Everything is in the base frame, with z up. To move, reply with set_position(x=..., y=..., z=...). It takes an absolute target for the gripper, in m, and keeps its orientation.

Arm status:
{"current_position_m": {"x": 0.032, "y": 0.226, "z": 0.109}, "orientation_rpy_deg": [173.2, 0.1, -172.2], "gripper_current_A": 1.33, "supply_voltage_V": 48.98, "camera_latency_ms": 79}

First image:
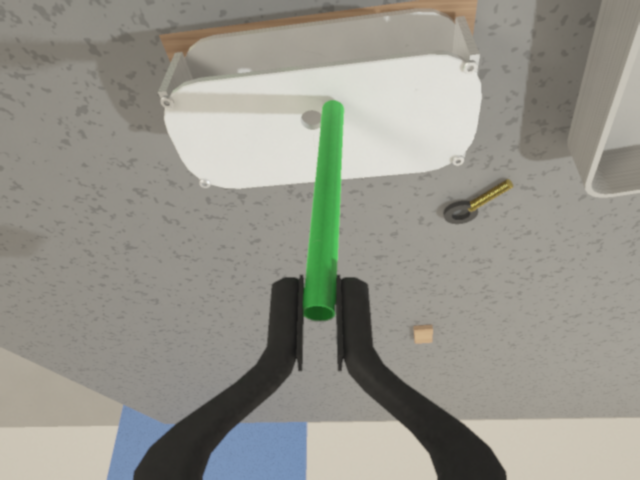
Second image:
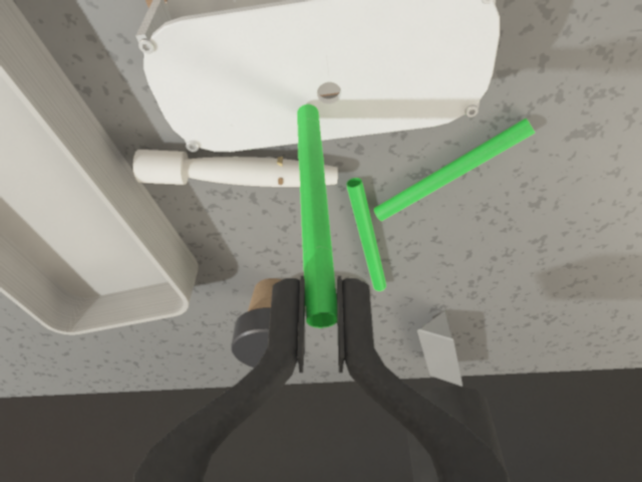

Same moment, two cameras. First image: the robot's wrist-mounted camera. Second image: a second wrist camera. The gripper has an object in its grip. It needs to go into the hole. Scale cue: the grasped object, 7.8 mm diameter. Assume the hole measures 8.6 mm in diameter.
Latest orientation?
[173.2, 0.1, -172.2]

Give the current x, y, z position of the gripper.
{"x": 0.032, "y": 0.226, "z": 0.109}
